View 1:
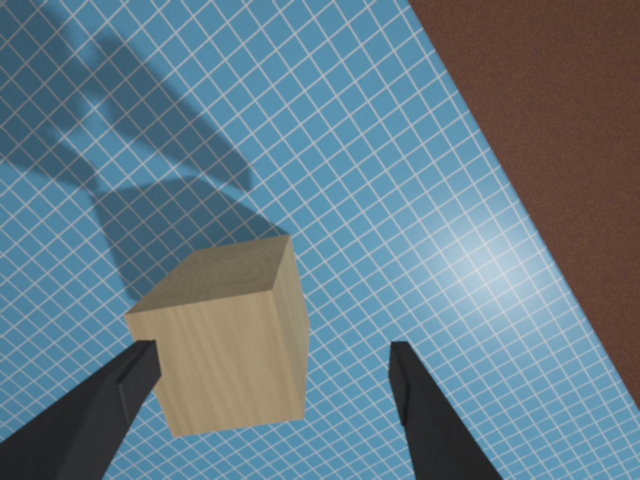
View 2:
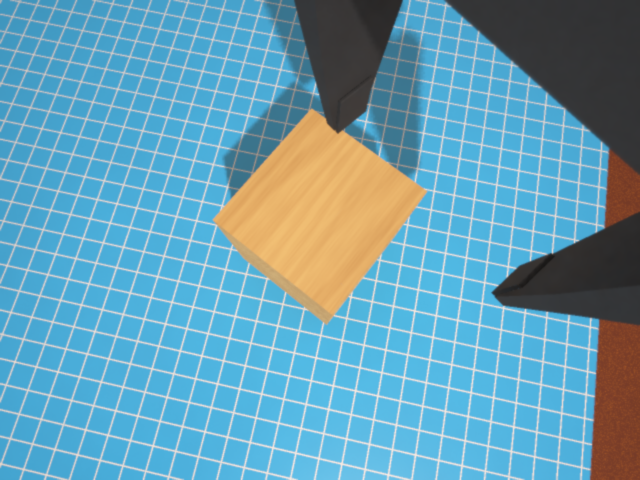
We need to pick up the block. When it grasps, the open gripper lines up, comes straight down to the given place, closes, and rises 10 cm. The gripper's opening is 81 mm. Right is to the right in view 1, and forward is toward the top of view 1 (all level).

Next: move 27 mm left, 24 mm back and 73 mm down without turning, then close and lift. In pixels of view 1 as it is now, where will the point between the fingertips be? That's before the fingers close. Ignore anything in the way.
(247, 313)

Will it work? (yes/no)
yes

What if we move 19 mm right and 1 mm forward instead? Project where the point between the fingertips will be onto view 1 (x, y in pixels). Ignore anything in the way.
(328, 355)

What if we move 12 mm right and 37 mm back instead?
(308, 438)

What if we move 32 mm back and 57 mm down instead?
(290, 341)

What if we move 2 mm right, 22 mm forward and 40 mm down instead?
(287, 260)
